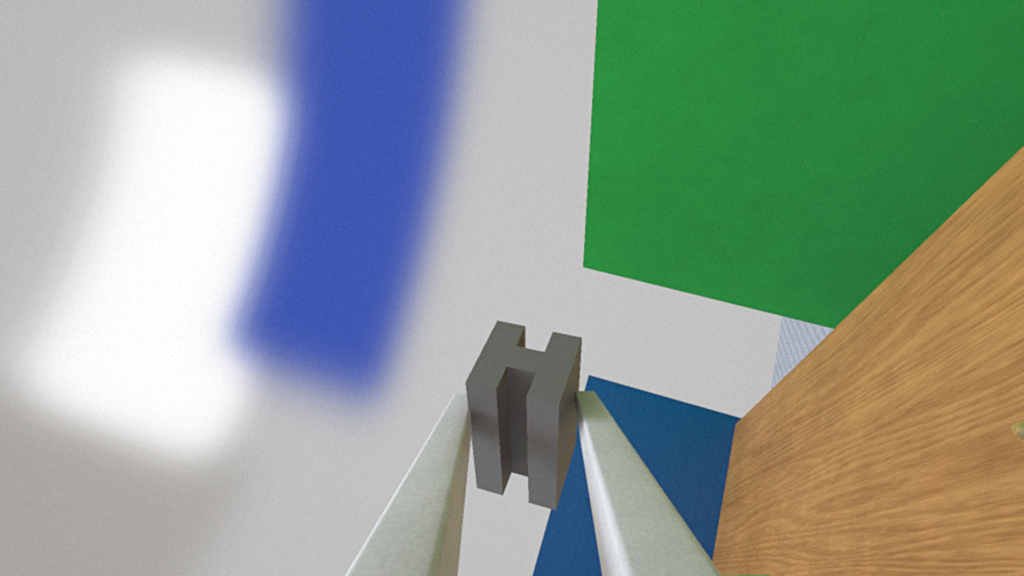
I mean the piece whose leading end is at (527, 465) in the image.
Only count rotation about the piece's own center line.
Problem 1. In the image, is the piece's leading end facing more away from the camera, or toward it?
Away

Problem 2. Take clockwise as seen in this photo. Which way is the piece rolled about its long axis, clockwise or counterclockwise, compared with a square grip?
Clockwise
